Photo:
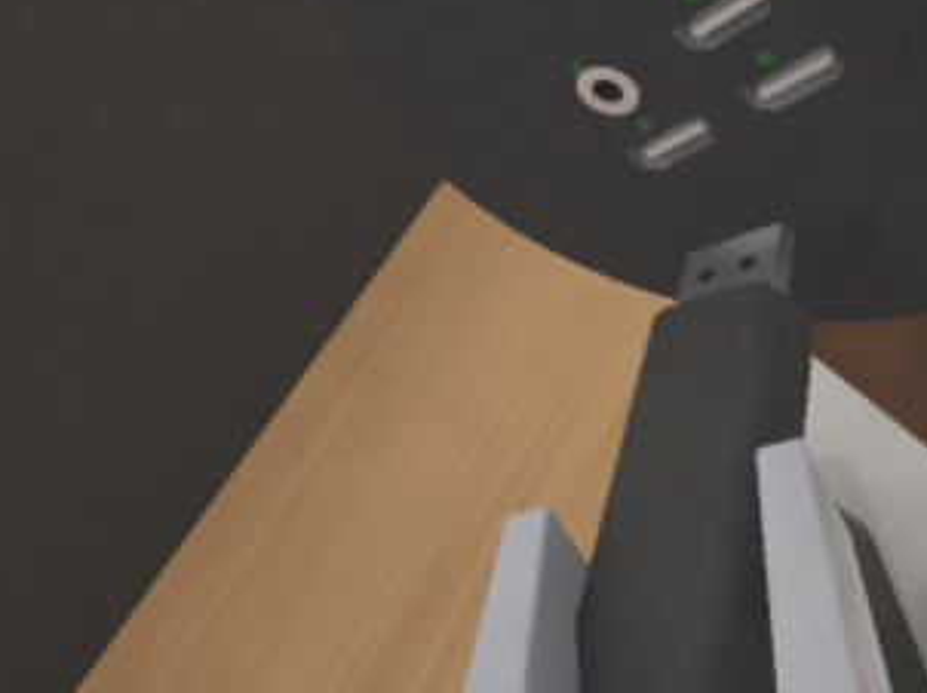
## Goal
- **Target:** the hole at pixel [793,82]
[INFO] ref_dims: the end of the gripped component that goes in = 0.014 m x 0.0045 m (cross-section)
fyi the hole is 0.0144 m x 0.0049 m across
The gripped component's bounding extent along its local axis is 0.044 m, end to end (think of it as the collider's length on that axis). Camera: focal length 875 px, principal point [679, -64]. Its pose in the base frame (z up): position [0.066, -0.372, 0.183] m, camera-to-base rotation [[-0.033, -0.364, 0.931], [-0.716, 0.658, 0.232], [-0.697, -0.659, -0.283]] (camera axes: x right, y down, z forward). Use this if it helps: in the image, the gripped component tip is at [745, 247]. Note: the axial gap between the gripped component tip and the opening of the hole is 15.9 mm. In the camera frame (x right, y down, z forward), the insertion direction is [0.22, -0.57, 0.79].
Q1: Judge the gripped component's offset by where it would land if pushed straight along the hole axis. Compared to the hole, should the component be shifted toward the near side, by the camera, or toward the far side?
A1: Toward the near side, 12.0 mm.
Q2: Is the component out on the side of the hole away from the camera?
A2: Yes
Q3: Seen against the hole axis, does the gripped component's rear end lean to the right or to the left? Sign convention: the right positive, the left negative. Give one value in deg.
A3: 0
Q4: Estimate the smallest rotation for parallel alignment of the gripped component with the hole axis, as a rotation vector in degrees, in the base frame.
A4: [0, 1, 0]
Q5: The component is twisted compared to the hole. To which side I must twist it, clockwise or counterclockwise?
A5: Counterclockwise
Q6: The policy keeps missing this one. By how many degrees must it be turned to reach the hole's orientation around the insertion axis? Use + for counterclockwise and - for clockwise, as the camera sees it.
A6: 3°
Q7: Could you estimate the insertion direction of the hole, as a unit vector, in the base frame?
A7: [0.94, -0.35, 0.00]
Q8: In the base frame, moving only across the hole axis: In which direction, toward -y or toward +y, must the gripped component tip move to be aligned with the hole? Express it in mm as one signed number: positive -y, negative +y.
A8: 9.8
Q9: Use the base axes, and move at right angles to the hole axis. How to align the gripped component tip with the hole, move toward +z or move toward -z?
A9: +z
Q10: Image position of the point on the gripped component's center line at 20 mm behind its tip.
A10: [713, 422]
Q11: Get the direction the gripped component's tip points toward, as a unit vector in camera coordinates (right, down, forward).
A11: [0.22, -0.59, 0.78]
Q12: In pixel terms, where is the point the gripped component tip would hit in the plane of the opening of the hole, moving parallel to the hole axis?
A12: [765, 143]
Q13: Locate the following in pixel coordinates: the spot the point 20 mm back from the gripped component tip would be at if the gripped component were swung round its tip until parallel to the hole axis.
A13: [712, 421]
